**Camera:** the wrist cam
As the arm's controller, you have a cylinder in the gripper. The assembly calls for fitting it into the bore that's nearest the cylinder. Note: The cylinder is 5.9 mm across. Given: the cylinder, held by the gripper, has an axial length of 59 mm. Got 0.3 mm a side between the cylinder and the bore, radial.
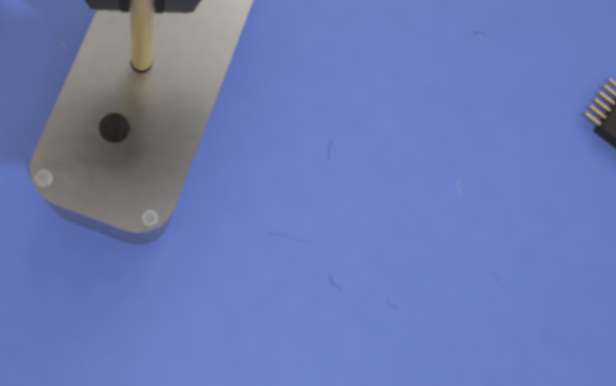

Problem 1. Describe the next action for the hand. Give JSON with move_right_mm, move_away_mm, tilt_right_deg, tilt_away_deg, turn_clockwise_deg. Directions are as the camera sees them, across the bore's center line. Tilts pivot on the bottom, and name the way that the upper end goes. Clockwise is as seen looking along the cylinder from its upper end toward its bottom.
{"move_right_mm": -0.1, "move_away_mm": 0.2, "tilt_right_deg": 0, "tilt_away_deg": 0, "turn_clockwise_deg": 0}

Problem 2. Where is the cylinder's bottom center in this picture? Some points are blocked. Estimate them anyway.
(141,61)

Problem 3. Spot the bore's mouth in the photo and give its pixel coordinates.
(141,63)

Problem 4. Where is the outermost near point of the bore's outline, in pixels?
(141,73)

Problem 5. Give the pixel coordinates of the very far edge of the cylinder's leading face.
(141,54)

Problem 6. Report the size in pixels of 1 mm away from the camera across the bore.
3.2

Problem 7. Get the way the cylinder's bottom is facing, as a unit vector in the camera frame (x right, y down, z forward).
[-0.08, 0.19, 0.98]

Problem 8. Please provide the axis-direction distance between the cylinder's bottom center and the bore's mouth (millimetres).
1 mm

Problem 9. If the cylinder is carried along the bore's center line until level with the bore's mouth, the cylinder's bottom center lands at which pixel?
(141,63)

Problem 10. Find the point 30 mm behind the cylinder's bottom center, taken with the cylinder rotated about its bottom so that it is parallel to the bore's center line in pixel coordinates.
(142,8)
